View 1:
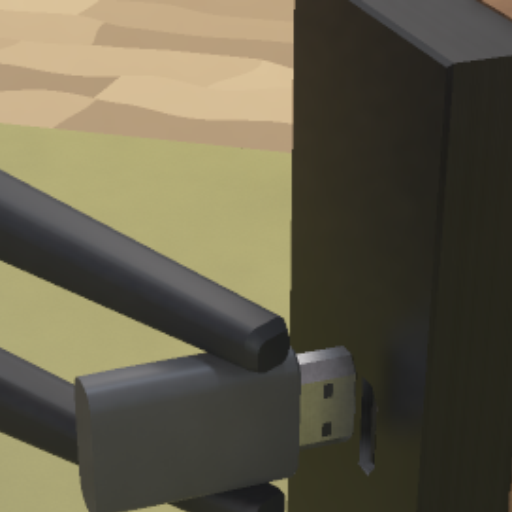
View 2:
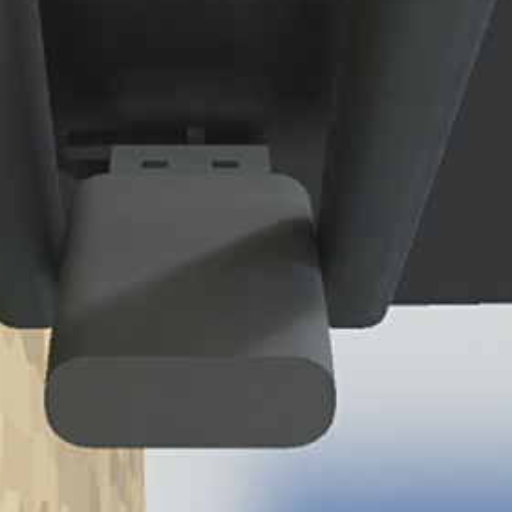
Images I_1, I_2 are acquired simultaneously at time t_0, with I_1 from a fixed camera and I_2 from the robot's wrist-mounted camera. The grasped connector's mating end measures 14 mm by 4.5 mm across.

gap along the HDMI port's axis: 0.31 cm
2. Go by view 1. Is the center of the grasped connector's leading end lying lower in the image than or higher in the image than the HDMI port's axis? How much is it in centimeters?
higher, 0.51 cm
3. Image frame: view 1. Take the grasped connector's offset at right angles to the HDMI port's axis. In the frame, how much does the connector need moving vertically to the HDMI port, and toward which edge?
5.1 mm, toward the bottom edge
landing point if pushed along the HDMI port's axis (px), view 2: (190, 153)
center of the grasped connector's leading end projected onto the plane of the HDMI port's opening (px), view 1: (369, 392)
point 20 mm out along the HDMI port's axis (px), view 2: (116, 257)
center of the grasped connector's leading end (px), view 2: (190, 167)
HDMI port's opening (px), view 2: (126, 155)
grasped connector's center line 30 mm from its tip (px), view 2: (190, 339)
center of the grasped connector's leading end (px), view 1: (349, 396)
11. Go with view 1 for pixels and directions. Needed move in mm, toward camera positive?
-3.1 mm
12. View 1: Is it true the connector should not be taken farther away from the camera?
No
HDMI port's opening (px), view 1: (368, 429)
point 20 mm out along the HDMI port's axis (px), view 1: (237, 456)
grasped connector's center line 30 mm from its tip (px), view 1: (146, 436)
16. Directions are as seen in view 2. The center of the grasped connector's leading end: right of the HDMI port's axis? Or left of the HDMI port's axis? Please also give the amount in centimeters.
right, 0.59 cm
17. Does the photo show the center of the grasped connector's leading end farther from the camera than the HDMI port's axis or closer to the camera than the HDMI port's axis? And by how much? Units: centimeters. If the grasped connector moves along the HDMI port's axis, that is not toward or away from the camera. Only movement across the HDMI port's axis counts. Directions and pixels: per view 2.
closer, 0.06 cm
